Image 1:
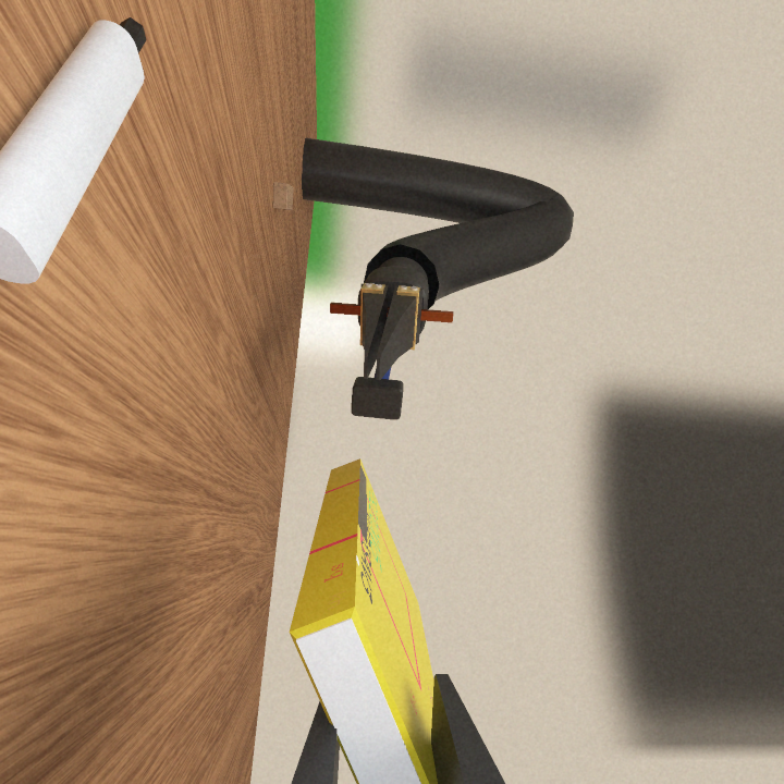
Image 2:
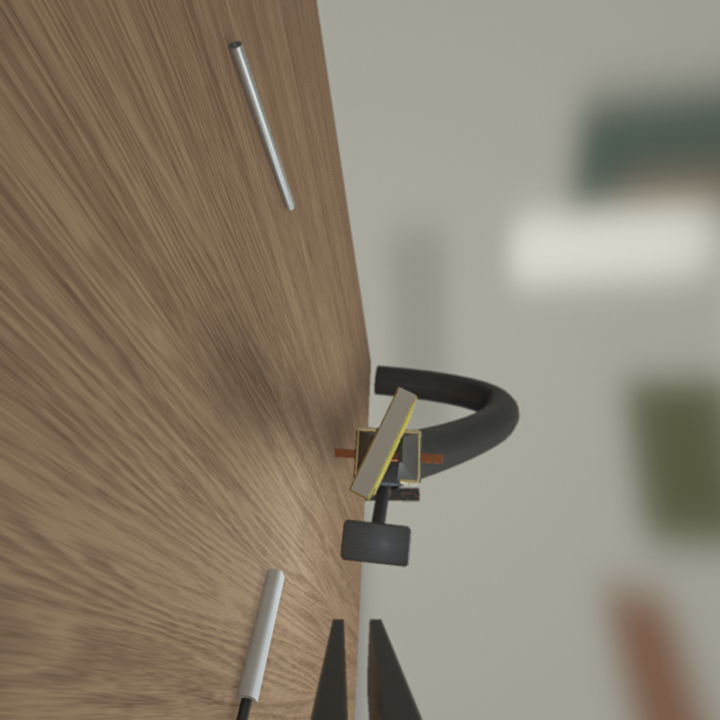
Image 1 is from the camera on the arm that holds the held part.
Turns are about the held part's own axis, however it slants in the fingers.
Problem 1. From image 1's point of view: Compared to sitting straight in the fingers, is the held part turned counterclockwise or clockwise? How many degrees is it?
Counterclockwise, 23°
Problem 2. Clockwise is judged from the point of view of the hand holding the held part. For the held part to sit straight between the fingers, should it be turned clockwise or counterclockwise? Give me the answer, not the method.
Clockwise
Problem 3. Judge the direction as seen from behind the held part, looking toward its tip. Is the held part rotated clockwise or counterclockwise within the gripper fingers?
Counterclockwise
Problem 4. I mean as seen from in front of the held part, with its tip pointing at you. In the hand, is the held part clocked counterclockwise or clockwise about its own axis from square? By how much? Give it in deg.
Clockwise, 23°
